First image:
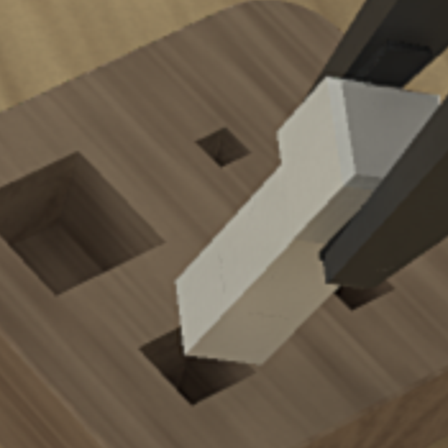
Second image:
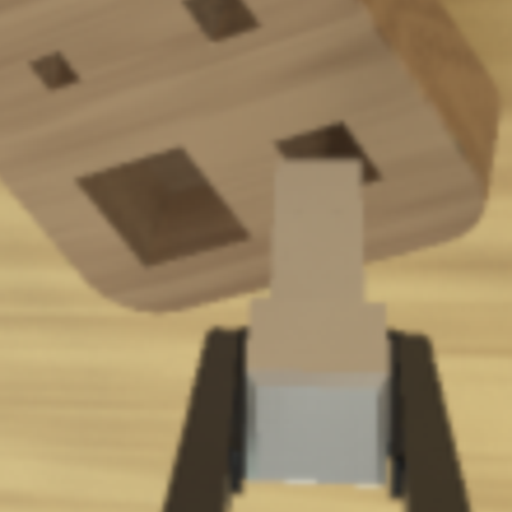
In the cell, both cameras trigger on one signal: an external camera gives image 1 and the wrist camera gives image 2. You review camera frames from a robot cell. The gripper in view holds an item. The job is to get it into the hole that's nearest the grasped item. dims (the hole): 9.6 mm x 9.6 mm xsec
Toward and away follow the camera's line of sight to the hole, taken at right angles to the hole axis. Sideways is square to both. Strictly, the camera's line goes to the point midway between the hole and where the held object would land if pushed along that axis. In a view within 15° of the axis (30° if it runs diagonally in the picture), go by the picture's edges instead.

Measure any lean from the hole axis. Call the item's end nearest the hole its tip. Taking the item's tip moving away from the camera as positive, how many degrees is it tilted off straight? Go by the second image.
14°
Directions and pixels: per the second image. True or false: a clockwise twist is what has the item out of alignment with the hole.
True
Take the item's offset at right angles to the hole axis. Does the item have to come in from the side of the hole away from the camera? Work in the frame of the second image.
No
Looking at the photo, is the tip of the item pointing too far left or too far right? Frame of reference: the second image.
It's pointing too far left.
